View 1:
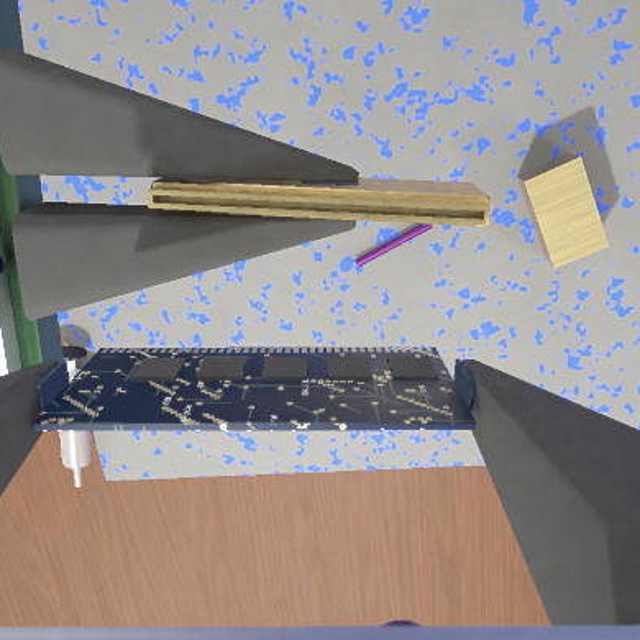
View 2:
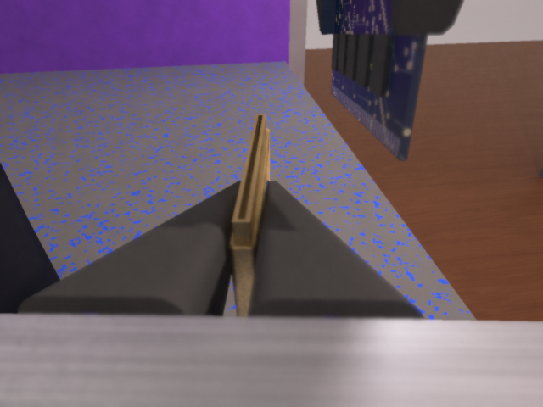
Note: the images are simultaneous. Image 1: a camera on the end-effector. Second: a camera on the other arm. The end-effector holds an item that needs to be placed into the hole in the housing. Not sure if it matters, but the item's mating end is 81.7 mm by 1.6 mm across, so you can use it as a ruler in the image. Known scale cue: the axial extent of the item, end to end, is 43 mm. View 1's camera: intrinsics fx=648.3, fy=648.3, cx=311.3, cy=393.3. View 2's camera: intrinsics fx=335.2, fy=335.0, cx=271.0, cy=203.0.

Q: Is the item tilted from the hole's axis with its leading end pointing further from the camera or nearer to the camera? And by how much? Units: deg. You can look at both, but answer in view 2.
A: Nearer, 6 degrees
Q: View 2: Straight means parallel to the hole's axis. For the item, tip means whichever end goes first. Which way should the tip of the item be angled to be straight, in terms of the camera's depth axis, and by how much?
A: Away from the camera, 6°
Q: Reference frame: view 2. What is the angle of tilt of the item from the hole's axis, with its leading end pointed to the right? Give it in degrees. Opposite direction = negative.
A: 1
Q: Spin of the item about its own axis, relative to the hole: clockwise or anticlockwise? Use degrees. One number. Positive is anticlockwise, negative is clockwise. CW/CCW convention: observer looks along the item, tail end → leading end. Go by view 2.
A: 2
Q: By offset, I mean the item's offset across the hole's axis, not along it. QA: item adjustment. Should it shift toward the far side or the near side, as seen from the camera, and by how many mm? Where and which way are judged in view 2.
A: Far side, 7.1 mm
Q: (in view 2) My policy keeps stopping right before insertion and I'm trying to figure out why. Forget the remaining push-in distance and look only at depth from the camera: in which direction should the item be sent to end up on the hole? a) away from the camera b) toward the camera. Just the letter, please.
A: a
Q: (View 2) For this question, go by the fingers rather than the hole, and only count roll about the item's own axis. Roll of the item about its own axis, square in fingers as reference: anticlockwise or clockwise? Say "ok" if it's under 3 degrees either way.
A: ok
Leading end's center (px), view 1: [268, 350]
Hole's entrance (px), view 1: [315, 207]
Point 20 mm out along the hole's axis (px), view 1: [306, 219]
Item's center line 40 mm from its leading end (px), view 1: [255, 420]
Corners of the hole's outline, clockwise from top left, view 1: [158, 195], [478, 210], [477, 219], [158, 203]
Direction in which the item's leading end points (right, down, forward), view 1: [0.00, -0.39, 0.92]
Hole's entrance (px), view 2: [253, 152]
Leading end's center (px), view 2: [355, 115]
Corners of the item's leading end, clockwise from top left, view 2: [331, 94], [335, 94], [403, 157], [395, 157]
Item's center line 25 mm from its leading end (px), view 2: [363, 21]
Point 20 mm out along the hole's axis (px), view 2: [250, 95]
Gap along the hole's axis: 16.0 mm
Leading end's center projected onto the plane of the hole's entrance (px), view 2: [349, 162]
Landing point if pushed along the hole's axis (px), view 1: [277, 330]
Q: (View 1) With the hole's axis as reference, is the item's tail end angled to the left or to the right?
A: Right
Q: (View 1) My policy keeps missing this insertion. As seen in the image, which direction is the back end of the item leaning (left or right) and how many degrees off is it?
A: Right, 6 degrees
